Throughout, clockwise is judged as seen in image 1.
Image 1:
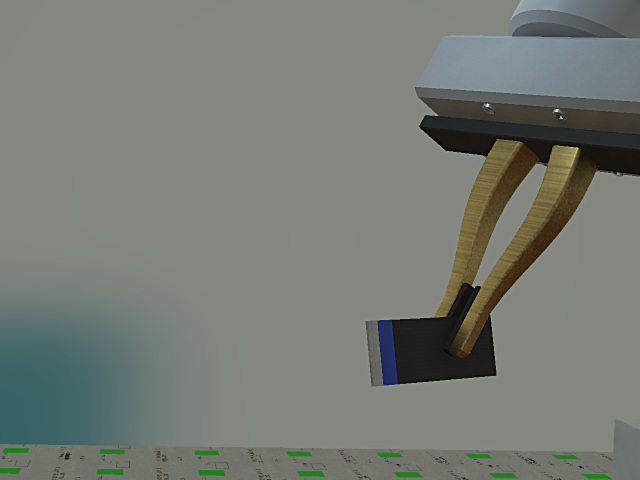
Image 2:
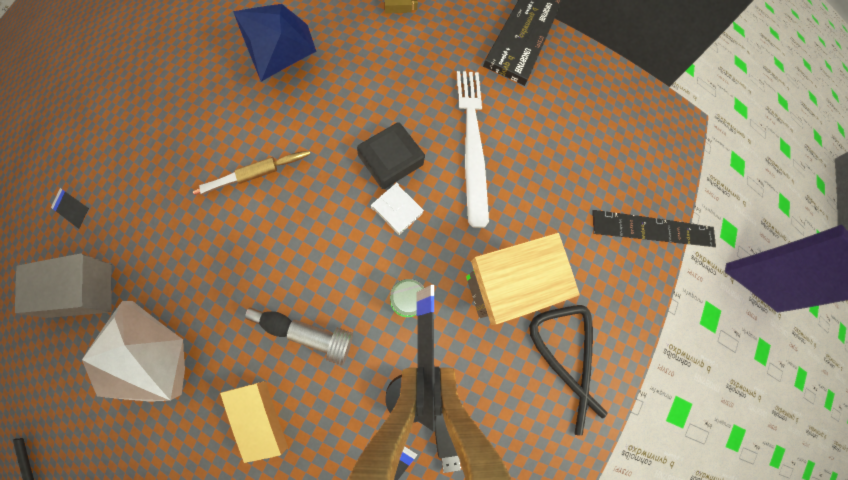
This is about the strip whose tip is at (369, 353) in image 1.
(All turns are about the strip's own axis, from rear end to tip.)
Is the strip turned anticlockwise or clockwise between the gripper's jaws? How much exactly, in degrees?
16° anticlockwise

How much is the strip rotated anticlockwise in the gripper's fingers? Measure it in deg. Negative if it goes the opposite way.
16
